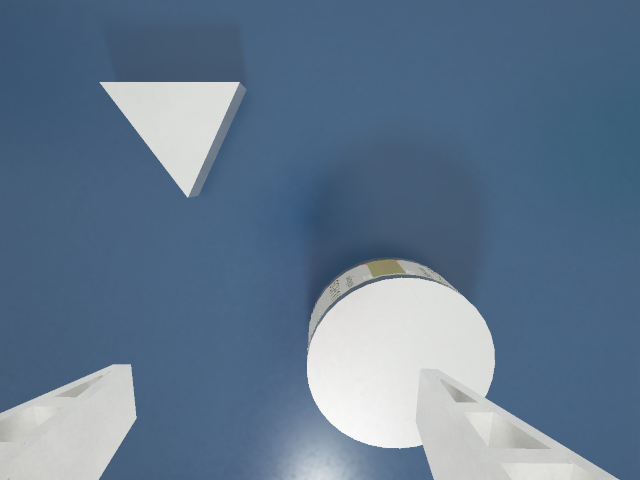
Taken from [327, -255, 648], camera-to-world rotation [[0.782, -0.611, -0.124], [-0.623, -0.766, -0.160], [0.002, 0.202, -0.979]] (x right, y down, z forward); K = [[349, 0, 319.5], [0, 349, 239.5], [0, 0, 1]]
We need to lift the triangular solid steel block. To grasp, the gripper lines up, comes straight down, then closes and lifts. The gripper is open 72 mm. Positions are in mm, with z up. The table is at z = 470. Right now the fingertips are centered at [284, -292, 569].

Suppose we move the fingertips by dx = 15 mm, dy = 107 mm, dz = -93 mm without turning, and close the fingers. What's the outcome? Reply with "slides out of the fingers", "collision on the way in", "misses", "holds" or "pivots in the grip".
holds

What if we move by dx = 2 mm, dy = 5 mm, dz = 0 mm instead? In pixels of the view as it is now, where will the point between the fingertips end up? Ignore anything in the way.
[268, 374]

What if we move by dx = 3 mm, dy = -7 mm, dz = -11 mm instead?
[306, 381]

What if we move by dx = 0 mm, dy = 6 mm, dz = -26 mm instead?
[274, 331]
